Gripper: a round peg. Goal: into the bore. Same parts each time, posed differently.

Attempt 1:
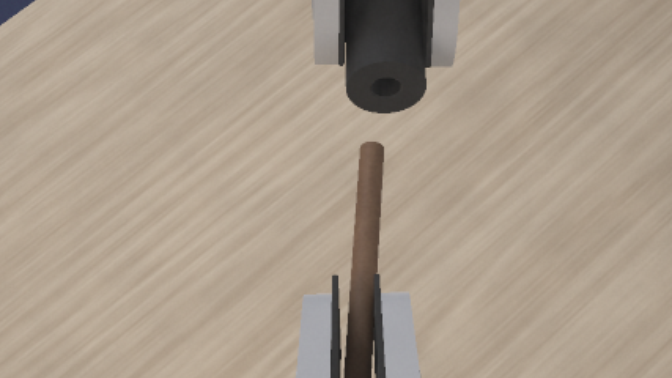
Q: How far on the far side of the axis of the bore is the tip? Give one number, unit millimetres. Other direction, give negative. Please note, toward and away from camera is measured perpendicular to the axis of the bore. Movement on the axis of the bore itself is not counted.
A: +1.6

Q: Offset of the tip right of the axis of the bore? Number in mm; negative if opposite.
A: -3.0

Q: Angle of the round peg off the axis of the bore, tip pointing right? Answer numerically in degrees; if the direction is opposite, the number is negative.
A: +5

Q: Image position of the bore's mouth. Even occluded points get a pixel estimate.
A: (386, 88)

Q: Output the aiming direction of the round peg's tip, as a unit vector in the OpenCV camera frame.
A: [0.06, -0.92, 0.40]

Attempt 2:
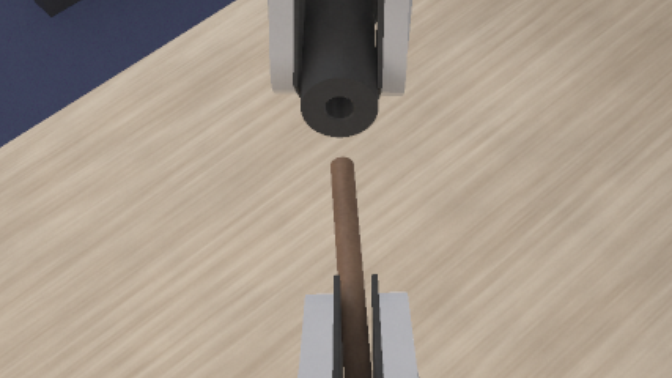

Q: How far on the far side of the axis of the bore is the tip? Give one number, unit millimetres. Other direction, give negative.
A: +3.8

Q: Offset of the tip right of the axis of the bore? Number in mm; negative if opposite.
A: +0.4

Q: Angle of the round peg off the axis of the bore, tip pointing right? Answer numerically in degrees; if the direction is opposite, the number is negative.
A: -3

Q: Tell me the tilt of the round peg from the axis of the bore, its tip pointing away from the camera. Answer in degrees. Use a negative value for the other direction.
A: -1

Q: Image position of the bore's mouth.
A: (339, 108)

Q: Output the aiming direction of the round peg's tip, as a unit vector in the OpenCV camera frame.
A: [-0.06, -0.84, 0.54]

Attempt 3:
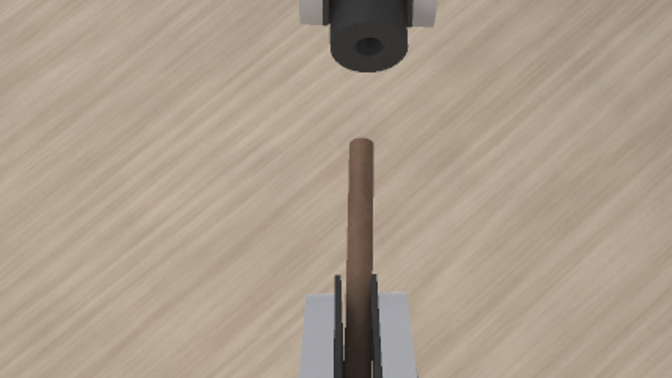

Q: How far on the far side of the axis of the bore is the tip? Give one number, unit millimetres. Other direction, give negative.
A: -1.6

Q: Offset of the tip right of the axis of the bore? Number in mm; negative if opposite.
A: -1.9

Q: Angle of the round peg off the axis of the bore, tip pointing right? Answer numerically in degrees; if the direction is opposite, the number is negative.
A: +2

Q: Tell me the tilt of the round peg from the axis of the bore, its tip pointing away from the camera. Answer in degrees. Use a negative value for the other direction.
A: 0

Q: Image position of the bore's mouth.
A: (369, 48)

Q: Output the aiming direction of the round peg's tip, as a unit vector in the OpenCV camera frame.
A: [0.02, -0.93, 0.35]

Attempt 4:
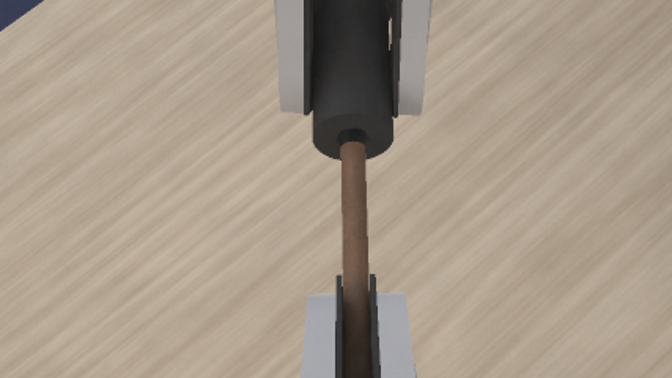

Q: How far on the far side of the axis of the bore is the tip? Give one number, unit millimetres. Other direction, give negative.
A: 0.0

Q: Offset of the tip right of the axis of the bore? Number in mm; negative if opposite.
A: 0.0

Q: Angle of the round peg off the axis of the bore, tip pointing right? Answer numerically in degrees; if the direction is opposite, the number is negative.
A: 0

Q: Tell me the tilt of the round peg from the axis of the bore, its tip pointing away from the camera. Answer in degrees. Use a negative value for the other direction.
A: 0

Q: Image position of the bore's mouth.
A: (352, 138)

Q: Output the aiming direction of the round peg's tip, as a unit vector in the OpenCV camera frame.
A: [-0.02, -0.92, 0.40]

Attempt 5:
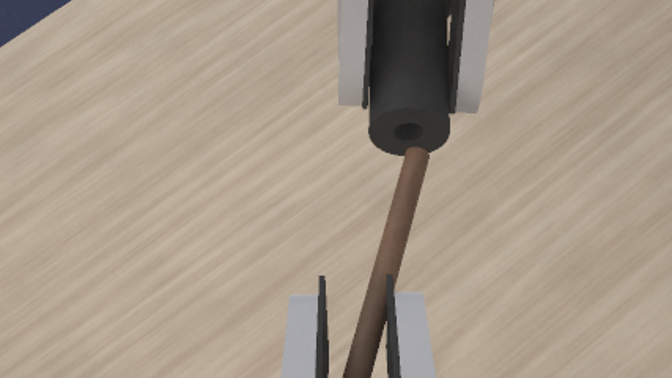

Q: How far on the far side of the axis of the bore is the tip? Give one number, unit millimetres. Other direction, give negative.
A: +0.2

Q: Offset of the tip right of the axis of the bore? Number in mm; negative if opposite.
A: +1.6

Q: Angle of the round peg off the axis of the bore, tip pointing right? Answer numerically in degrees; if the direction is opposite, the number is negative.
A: +13

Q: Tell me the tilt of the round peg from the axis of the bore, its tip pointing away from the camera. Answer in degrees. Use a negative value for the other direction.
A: +2

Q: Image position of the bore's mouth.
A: (409, 133)

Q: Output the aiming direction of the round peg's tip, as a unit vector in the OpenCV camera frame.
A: [0.25, -0.88, 0.40]

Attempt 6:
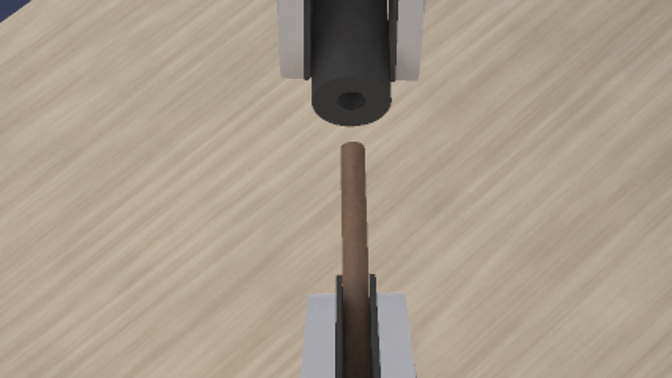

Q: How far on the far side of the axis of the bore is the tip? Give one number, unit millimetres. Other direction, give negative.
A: 0.0

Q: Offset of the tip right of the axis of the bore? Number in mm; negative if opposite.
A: 0.0

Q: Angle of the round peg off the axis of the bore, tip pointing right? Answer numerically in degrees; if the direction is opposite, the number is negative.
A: 0

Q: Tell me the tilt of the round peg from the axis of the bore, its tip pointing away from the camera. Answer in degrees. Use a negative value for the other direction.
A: 0

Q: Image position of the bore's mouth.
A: (351, 102)

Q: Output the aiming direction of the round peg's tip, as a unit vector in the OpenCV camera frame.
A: [-0.02, -0.92, 0.40]

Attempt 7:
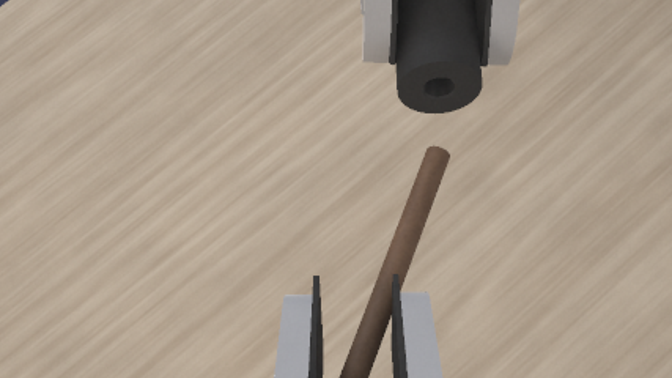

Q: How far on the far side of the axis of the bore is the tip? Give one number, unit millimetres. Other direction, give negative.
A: +6.4

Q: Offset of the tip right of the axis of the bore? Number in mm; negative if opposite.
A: -1.0

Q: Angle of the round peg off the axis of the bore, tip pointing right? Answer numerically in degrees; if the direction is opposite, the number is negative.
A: +21

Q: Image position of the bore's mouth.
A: (439, 88)

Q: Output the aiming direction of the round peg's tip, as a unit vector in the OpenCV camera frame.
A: [0.34, -0.88, 0.34]

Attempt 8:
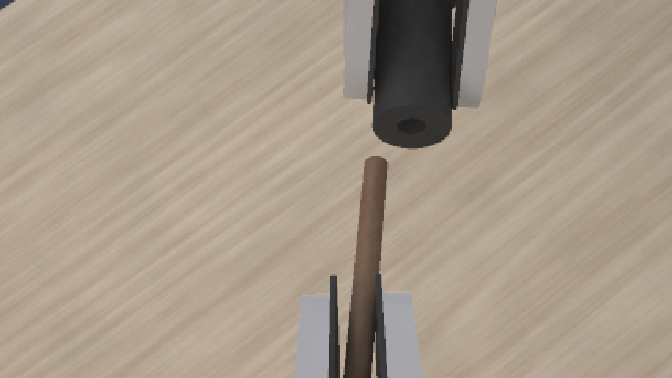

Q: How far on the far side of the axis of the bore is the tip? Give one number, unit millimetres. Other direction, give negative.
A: +0.5

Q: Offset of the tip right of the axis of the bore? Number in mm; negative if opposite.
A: -6.4

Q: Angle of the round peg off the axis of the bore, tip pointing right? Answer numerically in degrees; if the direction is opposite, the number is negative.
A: +2

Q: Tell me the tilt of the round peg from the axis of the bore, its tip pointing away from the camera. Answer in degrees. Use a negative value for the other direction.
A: +12

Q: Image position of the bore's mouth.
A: (411, 127)

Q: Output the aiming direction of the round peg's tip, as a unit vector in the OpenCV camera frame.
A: [0.08, -0.84, 0.53]
